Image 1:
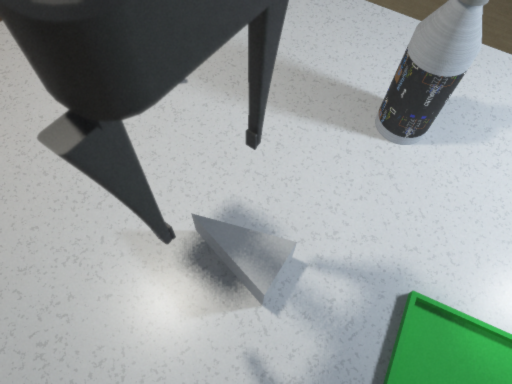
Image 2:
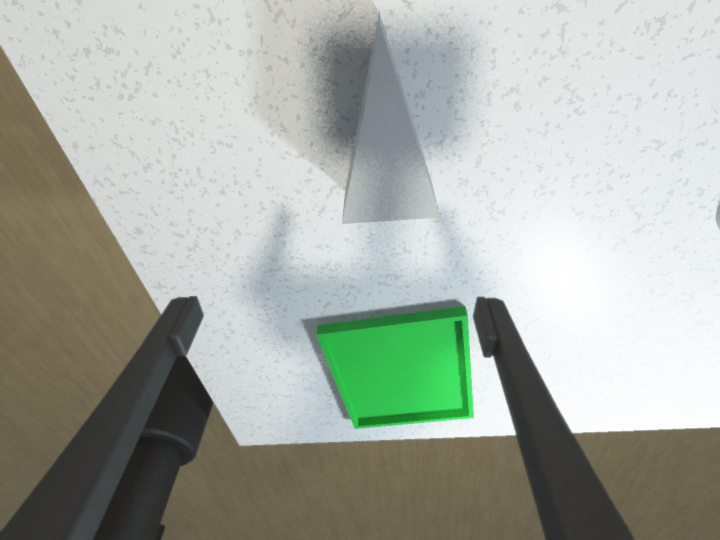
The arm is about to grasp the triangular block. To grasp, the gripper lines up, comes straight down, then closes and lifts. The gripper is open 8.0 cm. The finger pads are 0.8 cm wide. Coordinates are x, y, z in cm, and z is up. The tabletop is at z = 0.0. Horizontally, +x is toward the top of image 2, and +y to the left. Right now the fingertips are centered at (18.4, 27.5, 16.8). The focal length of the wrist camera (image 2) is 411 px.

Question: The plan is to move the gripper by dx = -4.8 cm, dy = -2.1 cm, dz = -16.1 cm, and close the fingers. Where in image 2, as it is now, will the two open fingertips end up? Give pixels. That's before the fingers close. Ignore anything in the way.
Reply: (326, 189) and (446, 188)

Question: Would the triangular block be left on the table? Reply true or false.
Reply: false
